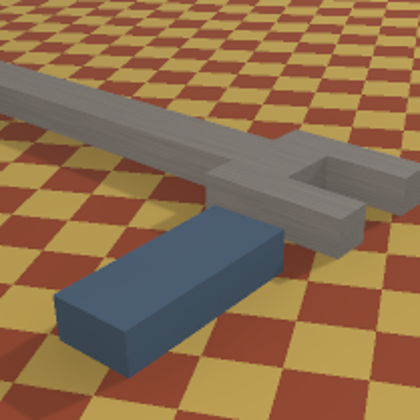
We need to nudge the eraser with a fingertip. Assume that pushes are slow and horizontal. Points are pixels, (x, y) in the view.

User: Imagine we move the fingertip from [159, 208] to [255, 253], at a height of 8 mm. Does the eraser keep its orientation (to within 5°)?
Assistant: No.
